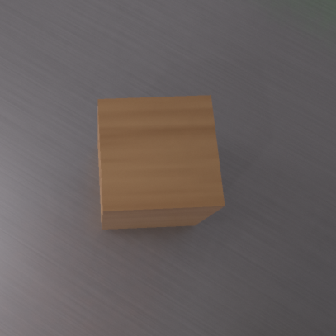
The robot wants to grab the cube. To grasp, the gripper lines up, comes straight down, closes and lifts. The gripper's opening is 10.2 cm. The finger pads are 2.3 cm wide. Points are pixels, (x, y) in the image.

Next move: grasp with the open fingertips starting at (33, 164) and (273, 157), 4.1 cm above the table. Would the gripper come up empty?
No.
